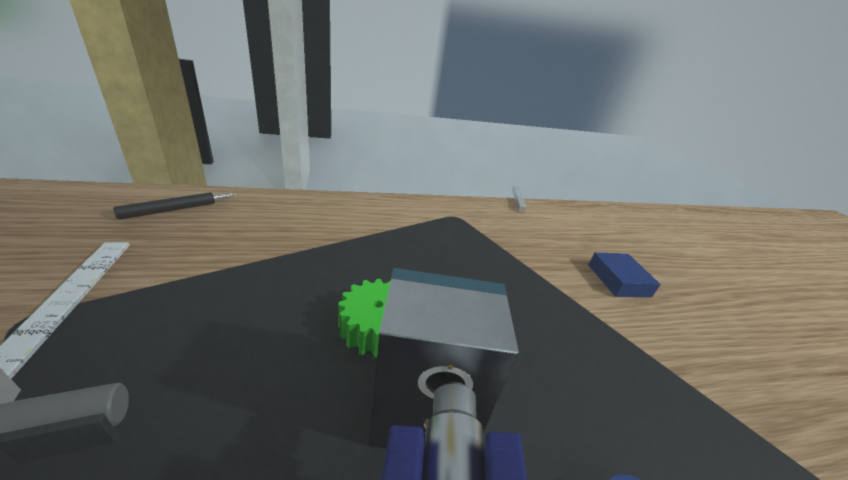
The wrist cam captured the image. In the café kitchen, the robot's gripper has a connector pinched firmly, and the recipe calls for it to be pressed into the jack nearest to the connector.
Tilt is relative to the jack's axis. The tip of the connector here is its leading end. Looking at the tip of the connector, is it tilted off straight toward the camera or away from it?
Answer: Toward

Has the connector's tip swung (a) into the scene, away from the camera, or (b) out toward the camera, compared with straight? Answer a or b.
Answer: b

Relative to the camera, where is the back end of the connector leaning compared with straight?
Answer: Away from the camera

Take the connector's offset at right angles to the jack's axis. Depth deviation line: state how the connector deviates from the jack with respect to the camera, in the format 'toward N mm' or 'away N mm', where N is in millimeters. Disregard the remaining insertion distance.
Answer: toward 2.4 mm

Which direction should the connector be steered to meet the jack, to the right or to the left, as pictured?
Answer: It should be steered to the left.

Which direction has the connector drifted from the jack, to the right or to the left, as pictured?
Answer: It has drifted to the right.

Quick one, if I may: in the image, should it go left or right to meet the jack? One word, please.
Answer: left
